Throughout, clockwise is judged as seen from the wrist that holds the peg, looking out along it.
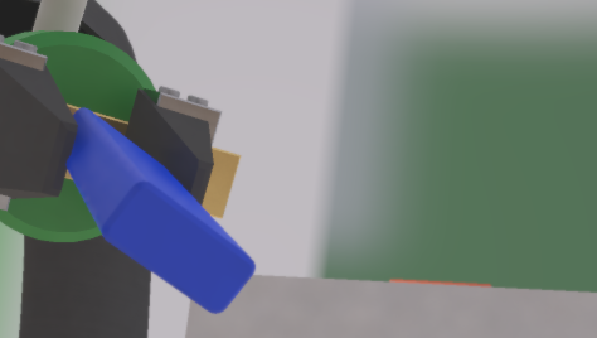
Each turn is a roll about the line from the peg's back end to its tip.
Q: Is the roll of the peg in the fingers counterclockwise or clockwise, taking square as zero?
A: Counterclockwise
